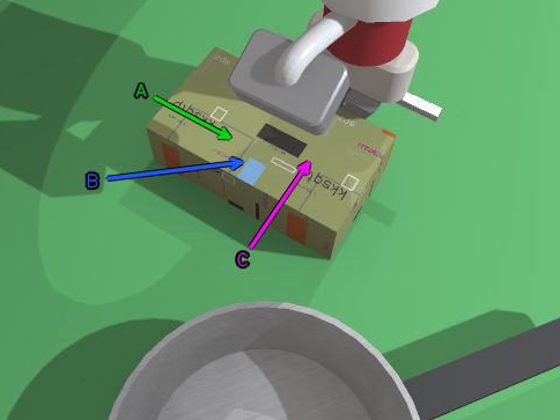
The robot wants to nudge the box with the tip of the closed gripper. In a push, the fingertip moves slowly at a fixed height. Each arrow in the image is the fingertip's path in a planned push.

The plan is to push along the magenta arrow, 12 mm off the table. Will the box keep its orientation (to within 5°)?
No

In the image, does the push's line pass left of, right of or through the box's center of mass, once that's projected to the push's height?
Right of it

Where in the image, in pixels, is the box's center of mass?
[270, 149]

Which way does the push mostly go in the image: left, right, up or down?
up
